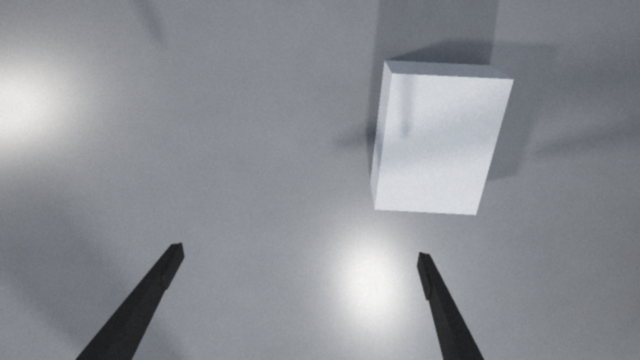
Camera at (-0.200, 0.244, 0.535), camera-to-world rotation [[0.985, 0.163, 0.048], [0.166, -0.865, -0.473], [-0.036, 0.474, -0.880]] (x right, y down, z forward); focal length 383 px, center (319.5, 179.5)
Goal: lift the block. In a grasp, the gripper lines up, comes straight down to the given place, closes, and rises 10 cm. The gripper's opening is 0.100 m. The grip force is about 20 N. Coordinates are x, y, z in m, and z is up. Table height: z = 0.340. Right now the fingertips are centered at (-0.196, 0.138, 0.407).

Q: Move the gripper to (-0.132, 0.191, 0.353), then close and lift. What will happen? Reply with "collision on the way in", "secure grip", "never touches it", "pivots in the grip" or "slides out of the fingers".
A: secure grip
